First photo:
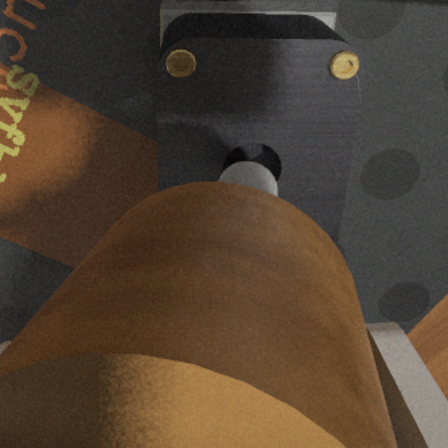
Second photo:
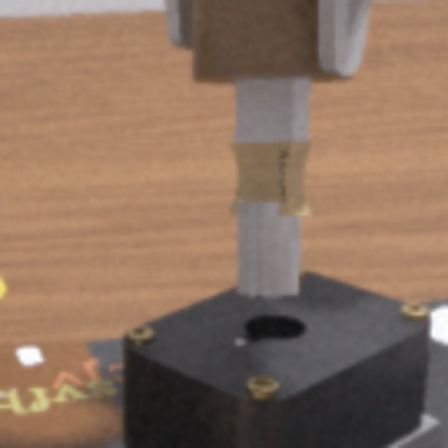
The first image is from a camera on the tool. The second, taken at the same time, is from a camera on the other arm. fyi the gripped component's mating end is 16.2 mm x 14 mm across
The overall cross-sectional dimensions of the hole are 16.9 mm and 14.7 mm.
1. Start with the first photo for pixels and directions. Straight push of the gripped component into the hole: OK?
No. Tilt the gripped component's rear end 8 degrees right and 15 degrees farther from the camera, pivoting on its leading end. Turn it 3 degrees clockwise, as seen from its rear end. Shift the gripped component 0.21 cm right. Then slide it straight in.
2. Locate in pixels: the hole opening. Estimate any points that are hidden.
(251, 169)
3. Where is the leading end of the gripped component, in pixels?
(247, 189)
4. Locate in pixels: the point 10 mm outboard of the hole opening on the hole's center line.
(257, 191)
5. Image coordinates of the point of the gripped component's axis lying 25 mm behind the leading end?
(236, 235)
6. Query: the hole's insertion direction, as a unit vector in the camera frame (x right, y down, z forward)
[-0.04, -0.39, 0.92]
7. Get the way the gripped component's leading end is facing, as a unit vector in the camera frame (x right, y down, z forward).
[0.16, -0.17, 0.97]
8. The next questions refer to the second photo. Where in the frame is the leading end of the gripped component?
(267, 293)
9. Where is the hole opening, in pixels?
(275, 327)
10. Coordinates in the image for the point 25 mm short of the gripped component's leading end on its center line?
(270, 183)
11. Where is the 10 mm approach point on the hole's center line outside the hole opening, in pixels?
(277, 287)
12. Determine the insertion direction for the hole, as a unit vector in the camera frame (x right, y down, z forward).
[0.04, 0.90, 0.42]
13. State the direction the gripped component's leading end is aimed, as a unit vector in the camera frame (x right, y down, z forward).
[0.00, 0.99, 0.14]
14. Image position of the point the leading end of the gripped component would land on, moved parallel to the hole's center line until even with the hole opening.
(266, 325)
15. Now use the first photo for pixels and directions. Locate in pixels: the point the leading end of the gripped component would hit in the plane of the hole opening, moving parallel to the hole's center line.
(243, 171)
